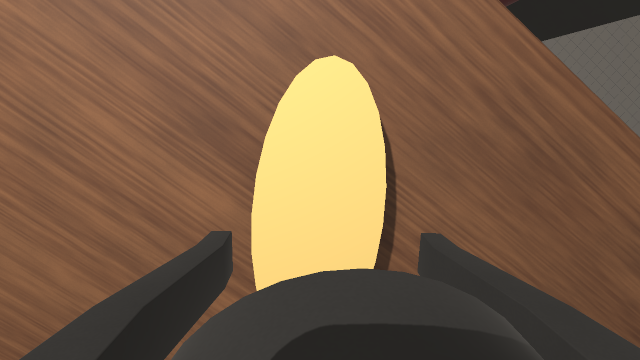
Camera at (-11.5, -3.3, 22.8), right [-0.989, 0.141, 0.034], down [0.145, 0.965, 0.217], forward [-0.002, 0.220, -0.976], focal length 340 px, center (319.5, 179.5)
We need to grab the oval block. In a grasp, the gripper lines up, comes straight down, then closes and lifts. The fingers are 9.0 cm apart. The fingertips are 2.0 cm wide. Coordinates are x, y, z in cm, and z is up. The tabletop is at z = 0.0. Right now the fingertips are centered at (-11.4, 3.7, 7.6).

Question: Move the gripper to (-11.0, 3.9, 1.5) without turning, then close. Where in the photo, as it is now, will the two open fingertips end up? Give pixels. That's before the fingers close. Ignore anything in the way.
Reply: (247, 216) and (384, 217)

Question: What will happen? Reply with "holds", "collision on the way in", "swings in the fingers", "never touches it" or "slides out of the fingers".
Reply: holds

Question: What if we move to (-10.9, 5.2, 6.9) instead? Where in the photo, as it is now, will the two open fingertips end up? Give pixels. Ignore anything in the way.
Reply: (231, 274) and (407, 275)

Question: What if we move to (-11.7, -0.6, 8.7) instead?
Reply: (215, 166) and (426, 169)

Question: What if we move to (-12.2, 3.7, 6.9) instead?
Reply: (253, 242) and (431, 244)
